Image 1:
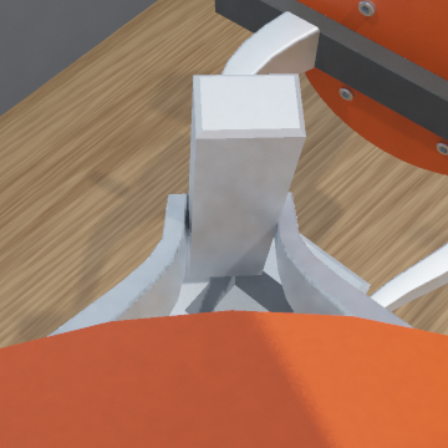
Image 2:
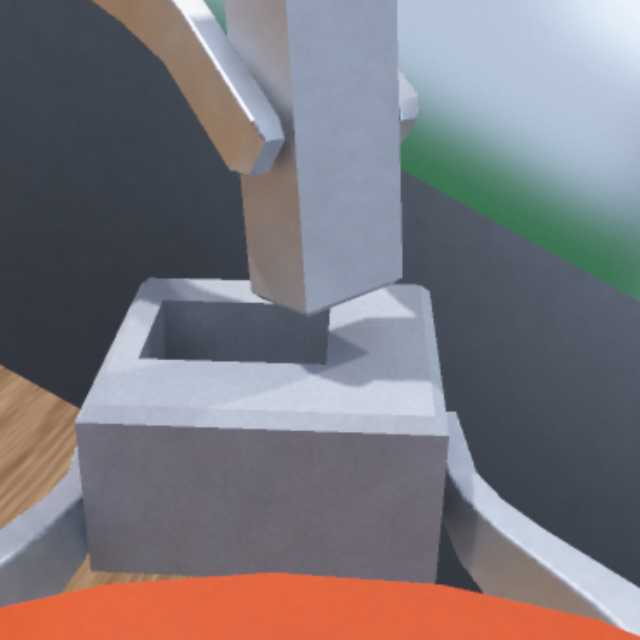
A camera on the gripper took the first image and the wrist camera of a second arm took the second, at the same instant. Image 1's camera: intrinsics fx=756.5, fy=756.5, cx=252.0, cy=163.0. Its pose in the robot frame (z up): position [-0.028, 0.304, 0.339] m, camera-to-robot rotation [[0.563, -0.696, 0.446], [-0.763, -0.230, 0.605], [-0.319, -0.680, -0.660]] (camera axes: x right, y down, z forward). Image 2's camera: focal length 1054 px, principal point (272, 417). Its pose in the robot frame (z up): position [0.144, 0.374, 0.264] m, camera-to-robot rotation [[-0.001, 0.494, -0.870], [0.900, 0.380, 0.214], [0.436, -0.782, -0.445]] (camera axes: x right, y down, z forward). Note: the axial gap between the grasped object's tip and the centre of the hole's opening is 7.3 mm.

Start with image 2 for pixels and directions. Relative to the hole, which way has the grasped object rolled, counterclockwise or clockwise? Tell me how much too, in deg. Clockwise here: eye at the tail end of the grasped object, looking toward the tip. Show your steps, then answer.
Across its tip, its midline runs from (284, 307) to (368, 276)
Matched to the hole, that would run from (272, 293) to (383, 288)
So it's rolled about 43° counterclockwise
Final answer: counterclockwise, 43 degrees
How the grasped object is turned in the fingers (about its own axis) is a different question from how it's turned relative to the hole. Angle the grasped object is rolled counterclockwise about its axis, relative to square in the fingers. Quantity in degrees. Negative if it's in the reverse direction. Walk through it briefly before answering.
Across its tip, its midline runs from (284, 307) to (368, 276)
Square in the fingers, that would run from (282, 306) to (369, 276)
So it's rolled about 3° counterclockwise
Final answer: 3
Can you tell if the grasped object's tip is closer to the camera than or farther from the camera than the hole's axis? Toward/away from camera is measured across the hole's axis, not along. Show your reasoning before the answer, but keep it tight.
Image 2: tip at (327, 291), hole at (239, 330)
Image 1: tip at (223, 254), hole at (252, 312)
Let g be the gap along the axis, d the offset away from image 2's camera, and s the offset to the right in image 2
s ≈ 10.9 mm
In image 2 it looks 4.5 mm out along the axis: 0.91 g + 0.42 d - 0.02 s = 4.5
In image 1 it looks 11.0 mm out along the axis: 0.34 g - 0.84 d + 0.43 s = 11.0
Solving: g = 7.3 mm, d = -4.6 mm
Final answer: closer
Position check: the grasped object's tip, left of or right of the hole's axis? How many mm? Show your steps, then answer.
Tip at (327, 291), hole at (239, 330)
Gap along the axis ≈ 7.3 mm
Pushed straight in, it lands at (326, 346)
Its miss has a component of 86.9 px right
Scale that way ≈ 7.95 px/mm
Offset = 86.9 / 7.95 = 10.9 mm
Final answer: right, 10.9 mm
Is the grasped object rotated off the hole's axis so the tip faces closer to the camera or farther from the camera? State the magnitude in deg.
closer, 2 degrees
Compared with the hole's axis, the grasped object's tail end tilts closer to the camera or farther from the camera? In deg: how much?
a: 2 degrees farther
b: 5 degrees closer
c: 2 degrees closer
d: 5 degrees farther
a
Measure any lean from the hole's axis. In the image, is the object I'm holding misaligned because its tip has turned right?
Yes
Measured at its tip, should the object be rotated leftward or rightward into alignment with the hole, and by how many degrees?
Leftward, 4°
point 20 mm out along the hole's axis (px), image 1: (257, 276)
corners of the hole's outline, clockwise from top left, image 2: (162, 300), (330, 304), (326, 364), (138, 358)
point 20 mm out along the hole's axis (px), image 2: (236, 177)
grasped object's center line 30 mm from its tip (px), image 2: (312, 29)
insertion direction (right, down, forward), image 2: [0.00, 0.87, 0.49]
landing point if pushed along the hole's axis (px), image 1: (223, 268)
